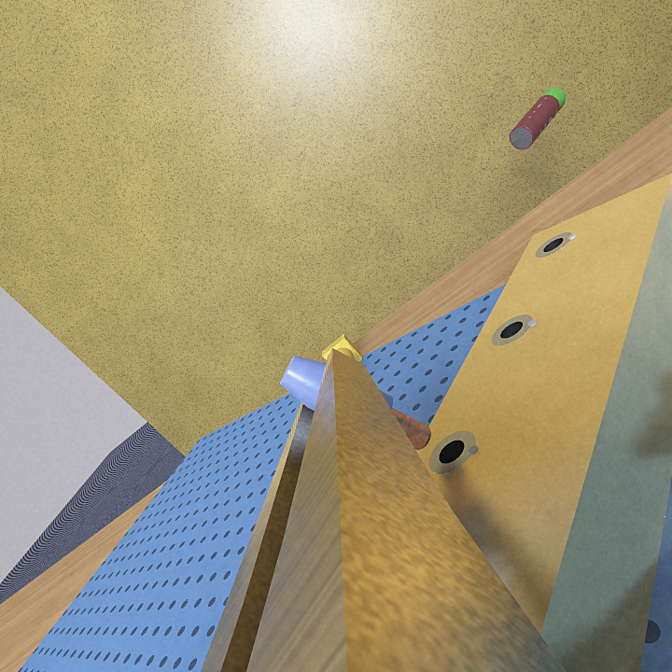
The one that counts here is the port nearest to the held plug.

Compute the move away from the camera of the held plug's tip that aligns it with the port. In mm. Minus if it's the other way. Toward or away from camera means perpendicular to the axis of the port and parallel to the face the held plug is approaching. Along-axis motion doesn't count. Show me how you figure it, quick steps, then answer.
Tip at (426, 439), port at (451, 451)
Gap along the axis ≈ 4.6 mm
Pushed straight in, it lands at (438, 454)
Its miss has a component of 6.6 px further from the camera
Scale that way ≈ 2.69 px/mm
Offset = 6.6 / 2.69 = 2.5 mm
Final answer: -2.5
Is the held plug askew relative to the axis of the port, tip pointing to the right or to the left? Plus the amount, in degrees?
Right, 21°
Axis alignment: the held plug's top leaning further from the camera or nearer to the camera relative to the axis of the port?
Further
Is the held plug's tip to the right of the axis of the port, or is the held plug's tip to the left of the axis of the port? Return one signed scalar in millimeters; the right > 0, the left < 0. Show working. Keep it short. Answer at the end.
Tip at (426, 439), port at (451, 451)
Gap along the axis ≈ 4.6 mm
Pushed straight in, it lands at (438, 454)
Its miss has a component of 11.0 px to the left
Scale that way ≈ 4.75 px/mm
Offset = 11.0 / 4.75 = 2.3 mm
Final answer: -2.3
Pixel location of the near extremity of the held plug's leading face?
(428, 442)
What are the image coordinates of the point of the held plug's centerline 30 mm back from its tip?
(299, 375)
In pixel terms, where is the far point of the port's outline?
(445, 445)
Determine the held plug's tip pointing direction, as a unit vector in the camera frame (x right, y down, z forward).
[0.88, 0.46, 0.13]
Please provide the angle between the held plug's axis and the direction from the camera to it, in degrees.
68°
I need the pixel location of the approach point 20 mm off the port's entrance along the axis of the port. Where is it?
(392, 384)
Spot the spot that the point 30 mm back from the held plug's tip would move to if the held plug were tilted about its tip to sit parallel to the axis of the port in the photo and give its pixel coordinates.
(334, 336)
